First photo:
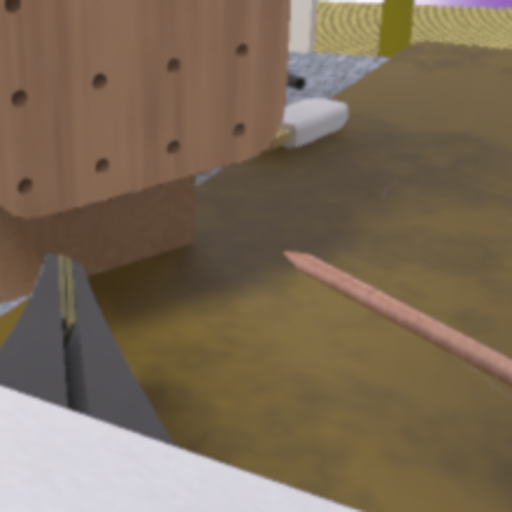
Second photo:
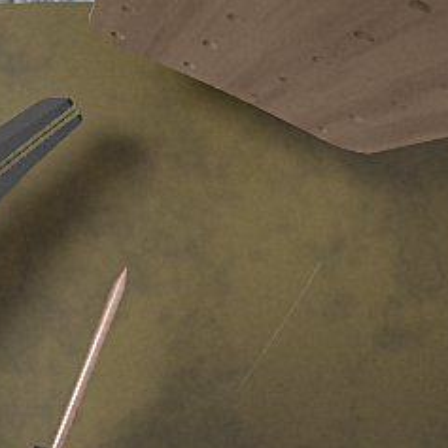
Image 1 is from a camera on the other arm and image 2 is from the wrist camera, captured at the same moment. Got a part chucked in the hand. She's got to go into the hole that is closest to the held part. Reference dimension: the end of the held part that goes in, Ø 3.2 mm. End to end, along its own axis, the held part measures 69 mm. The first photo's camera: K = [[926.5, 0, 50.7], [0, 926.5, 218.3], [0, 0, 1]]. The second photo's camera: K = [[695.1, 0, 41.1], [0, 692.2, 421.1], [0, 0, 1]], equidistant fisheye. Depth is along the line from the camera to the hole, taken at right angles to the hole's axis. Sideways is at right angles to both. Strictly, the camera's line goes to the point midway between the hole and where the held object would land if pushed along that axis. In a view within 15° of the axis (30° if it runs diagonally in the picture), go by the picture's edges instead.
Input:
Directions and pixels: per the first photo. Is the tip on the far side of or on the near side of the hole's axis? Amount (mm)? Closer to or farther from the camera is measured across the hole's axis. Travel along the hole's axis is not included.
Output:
Far side, 3 mm
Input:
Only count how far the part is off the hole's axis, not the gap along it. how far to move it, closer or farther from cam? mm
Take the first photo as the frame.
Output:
closer, 3 mm
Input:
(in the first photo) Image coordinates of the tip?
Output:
(284, 252)
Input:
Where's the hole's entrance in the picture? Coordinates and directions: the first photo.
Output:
(102, 166)
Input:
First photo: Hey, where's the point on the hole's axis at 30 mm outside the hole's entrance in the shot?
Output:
(187, 213)
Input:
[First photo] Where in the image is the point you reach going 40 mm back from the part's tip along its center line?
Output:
(490, 362)
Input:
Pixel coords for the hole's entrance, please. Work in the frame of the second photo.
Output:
(190, 65)
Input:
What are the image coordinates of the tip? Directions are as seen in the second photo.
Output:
(126, 267)
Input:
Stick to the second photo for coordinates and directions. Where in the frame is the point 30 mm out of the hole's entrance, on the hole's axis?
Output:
(147, 175)
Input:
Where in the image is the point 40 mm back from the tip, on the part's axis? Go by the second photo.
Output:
(65, 422)
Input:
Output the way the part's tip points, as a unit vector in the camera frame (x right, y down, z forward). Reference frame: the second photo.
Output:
[0.35, -0.91, -0.22]
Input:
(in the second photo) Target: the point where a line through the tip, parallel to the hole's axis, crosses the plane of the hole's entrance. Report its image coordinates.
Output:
(202, 71)
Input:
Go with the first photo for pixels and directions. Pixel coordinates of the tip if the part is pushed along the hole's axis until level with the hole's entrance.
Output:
(115, 162)
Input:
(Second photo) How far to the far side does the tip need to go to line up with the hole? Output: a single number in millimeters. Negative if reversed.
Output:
0
